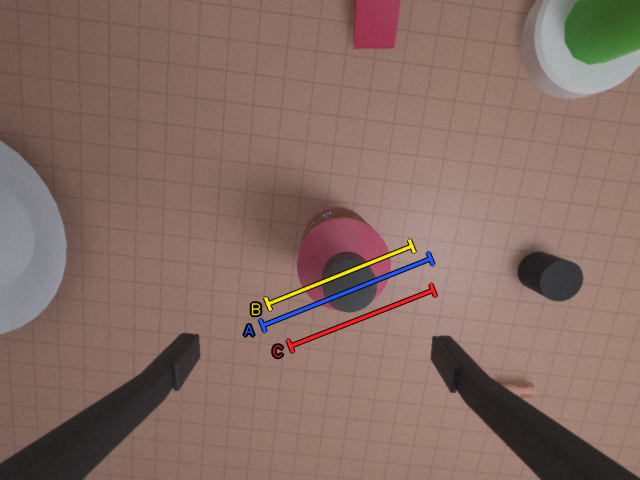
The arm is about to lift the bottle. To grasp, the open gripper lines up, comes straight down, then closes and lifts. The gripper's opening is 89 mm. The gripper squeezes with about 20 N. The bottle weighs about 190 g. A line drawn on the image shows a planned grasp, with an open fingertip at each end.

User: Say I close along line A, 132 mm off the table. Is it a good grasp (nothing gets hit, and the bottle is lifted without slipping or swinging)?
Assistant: No.
